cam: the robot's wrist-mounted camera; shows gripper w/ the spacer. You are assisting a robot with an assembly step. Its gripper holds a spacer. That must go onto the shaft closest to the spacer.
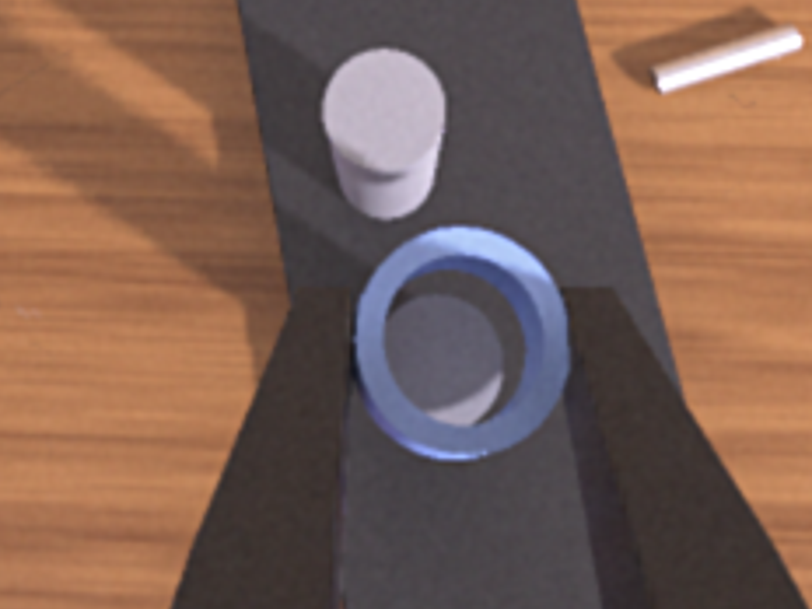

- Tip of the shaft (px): [438, 362]
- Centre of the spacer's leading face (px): [450, 347]
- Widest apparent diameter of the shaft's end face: 138 px
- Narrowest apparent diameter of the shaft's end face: 129 px
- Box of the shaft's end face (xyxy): [373, 294, 502, 432]
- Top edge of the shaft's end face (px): [437, 294]
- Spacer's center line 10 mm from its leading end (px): [462, 339]
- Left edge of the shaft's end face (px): [373, 362]
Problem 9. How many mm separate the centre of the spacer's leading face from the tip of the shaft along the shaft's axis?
Unclear when looking along the axis: roughly 0 to 8 mm. A side view would help.
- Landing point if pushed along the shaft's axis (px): [449, 348]
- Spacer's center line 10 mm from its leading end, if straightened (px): [453, 345]
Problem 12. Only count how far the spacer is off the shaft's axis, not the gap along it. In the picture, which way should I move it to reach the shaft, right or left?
left
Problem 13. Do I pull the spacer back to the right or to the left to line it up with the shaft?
left
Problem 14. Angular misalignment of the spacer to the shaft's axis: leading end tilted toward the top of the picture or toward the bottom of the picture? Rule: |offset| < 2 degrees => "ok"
Down
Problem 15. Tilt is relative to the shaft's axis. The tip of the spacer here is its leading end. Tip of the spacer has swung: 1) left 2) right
1
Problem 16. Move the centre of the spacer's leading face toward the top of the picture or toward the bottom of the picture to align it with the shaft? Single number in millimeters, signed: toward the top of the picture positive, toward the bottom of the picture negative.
-1.7
